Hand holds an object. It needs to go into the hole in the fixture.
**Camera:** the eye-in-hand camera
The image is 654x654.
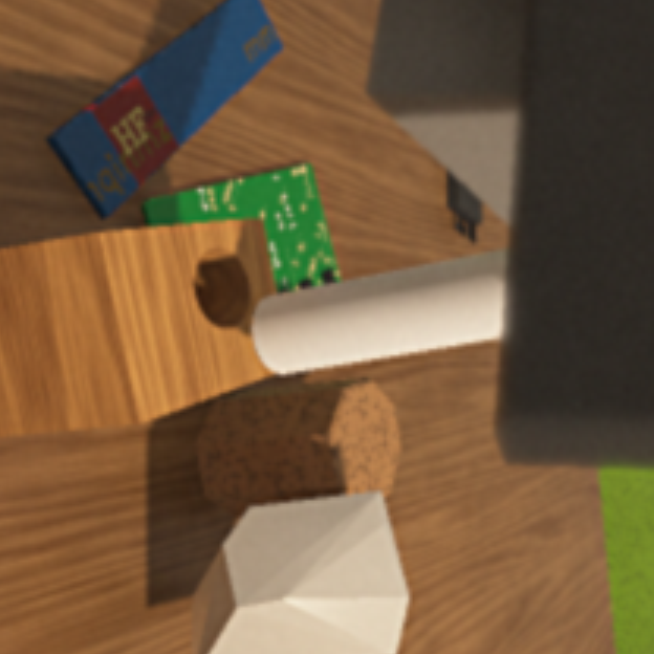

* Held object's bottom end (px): x=275, y=335
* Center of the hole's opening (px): x=223, y=288
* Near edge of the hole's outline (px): x=194, y=290
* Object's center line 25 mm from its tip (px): x=378, y=316
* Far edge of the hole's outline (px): x=249, y=286
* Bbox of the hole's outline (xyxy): [194, 247, 250, 329]
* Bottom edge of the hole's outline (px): x=229, y=329
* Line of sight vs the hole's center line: 51.6°
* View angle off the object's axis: 52.7°
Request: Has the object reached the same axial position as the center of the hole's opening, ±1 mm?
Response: No
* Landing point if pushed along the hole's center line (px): x=241, y=339
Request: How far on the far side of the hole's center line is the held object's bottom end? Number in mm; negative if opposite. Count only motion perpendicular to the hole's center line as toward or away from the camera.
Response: 3
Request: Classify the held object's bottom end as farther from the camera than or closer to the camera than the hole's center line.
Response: Farther
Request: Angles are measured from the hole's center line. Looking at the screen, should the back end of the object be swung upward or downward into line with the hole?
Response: downward
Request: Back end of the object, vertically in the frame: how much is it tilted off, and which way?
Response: 3.1°, up
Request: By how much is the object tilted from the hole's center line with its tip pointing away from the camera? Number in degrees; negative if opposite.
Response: 1.4
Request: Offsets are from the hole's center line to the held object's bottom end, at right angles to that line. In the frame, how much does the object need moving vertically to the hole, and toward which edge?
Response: 11 mm, toward the top edge
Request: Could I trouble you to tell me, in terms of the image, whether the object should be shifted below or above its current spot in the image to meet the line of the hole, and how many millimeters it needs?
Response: Above, 11 mm
